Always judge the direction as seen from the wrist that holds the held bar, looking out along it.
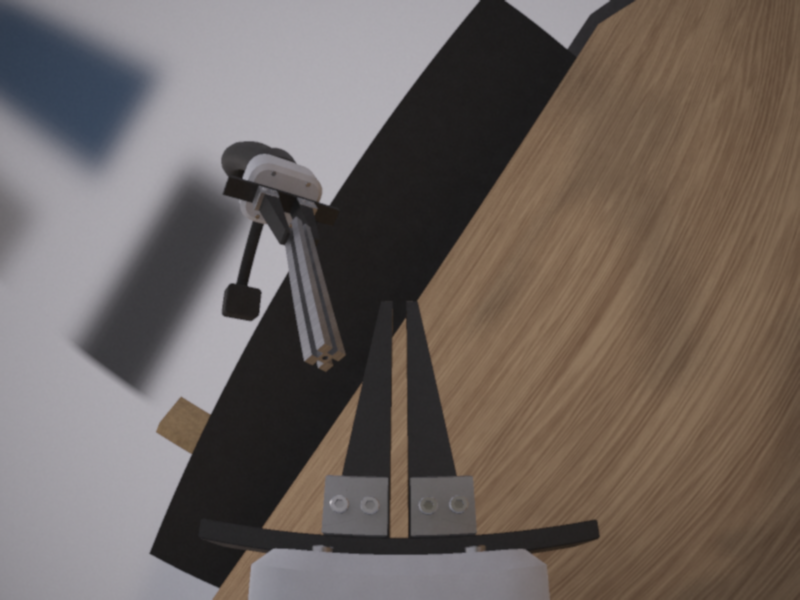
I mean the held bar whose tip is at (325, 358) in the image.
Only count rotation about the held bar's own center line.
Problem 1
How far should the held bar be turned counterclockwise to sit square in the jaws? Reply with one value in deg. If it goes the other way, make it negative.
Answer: -20

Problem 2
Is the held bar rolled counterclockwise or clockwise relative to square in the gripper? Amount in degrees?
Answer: Counterclockwise, 20°
